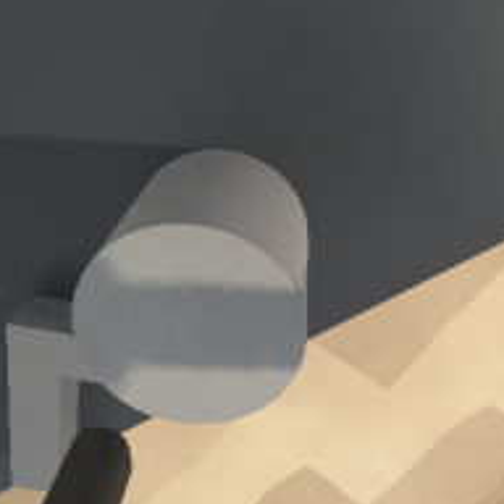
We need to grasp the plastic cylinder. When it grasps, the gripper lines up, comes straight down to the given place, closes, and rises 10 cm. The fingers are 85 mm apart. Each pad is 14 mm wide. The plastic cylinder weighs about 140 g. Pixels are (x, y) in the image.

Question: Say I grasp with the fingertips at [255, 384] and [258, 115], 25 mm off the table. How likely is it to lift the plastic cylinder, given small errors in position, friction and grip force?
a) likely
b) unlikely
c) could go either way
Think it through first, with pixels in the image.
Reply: Way in: clear.
The fingers overlap it by 36 mm from their tips.
Width at the pads: 53 mm
Once gripped, the pads press on it about 5° from head-on.
Weight: about 140 g
Center of mass: [208, 276], 13 mm horizontally from the middle of where it's gripped
The pads can hold that.
Answer: a
